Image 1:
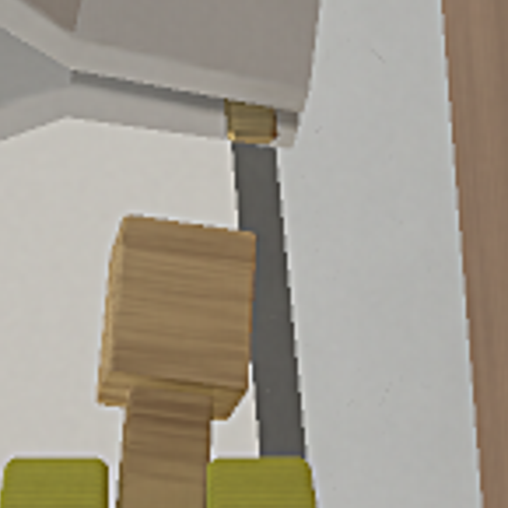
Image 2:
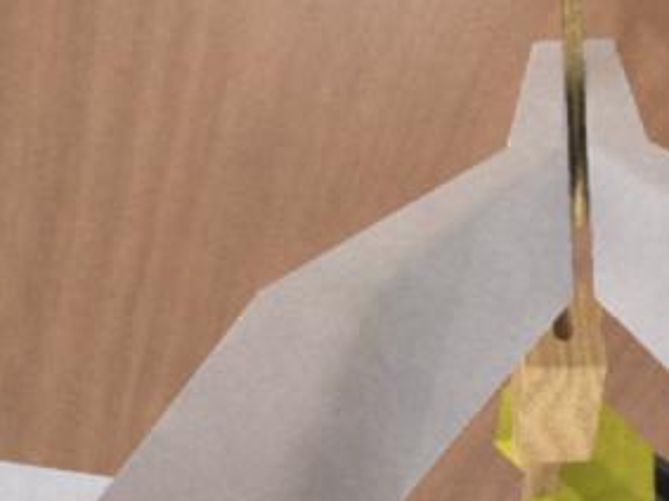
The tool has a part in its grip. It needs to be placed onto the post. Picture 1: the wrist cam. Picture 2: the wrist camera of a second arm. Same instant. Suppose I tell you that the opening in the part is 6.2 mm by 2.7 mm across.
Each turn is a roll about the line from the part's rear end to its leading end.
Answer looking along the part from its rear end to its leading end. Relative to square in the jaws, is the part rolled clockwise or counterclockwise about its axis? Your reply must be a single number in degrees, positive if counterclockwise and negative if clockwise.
-10
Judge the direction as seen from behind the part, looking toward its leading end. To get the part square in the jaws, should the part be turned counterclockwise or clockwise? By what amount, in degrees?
counterclockwise, 10 degrees
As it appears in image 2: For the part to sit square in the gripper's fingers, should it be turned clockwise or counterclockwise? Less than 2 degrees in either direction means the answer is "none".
clockwise
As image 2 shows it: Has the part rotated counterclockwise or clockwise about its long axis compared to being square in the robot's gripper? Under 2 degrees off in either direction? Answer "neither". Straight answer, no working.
counterclockwise
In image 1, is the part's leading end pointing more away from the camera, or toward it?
away
